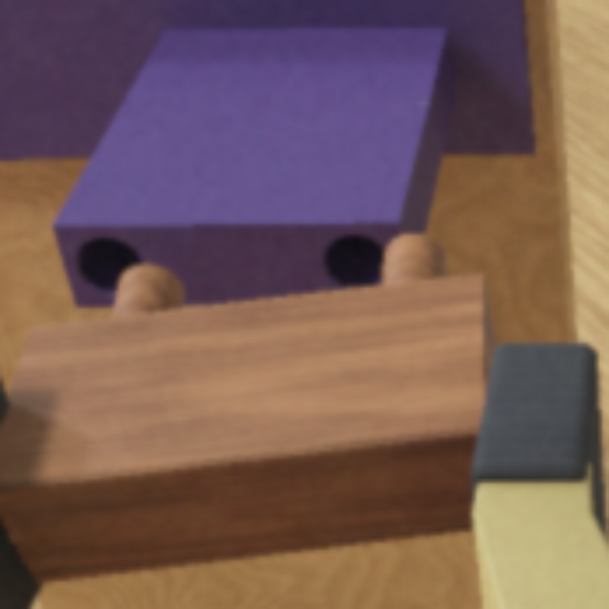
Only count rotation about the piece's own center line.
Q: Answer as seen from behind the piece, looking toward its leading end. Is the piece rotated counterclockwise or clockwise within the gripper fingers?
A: Counterclockwise
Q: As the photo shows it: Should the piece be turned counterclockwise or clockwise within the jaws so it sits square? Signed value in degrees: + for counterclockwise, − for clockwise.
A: -4
